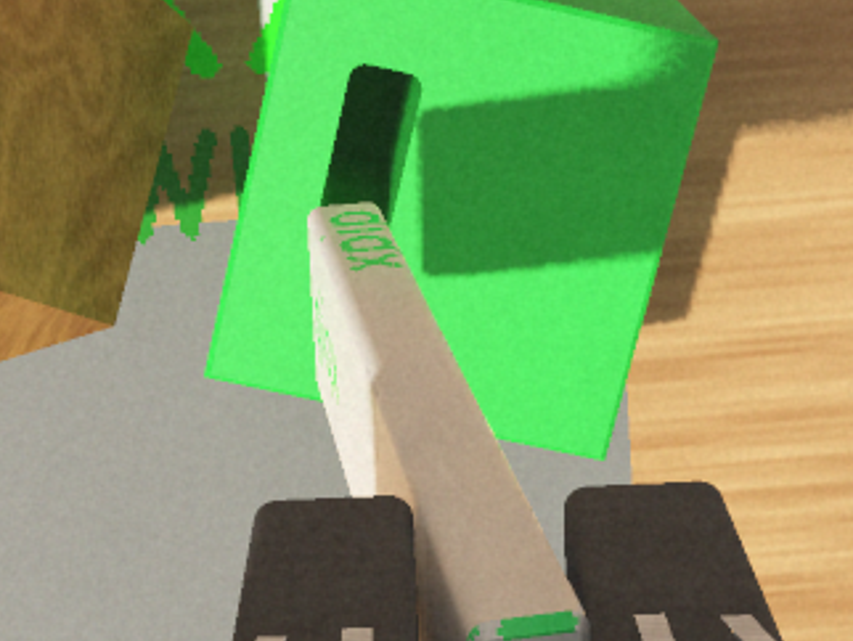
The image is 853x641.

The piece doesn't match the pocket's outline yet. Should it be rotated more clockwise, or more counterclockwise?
It should be rotated more clockwise.
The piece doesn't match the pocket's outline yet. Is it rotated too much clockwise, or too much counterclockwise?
It's rotated too much counterclockwise.
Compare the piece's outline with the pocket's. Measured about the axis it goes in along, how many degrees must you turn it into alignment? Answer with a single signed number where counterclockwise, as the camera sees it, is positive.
-15 degrees
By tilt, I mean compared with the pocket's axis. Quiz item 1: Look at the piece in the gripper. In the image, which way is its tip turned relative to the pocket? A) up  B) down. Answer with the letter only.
A
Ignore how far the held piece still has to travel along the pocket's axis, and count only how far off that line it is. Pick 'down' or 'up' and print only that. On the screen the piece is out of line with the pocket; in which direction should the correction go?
up
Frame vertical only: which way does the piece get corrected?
Toward the top
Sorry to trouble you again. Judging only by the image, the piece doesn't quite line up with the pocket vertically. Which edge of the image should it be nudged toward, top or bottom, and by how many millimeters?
Top, 7 mm
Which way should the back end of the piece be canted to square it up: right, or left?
It should be canted left.
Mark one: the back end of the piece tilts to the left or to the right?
right
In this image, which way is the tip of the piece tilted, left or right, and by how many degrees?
Left, 9 degrees
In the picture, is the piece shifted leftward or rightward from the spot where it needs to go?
It's shifted leftward.
